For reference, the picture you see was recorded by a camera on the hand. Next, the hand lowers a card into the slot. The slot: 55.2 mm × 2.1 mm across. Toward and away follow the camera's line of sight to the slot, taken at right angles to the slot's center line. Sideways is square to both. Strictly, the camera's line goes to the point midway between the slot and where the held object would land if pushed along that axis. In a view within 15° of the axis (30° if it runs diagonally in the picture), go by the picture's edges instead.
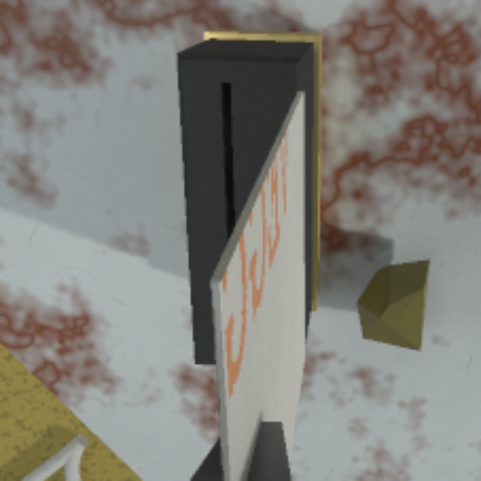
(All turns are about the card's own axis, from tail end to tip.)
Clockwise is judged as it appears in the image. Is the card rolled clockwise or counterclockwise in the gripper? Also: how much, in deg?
Clockwise, 3°
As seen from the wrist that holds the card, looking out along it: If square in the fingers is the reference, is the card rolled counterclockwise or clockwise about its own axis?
Clockwise
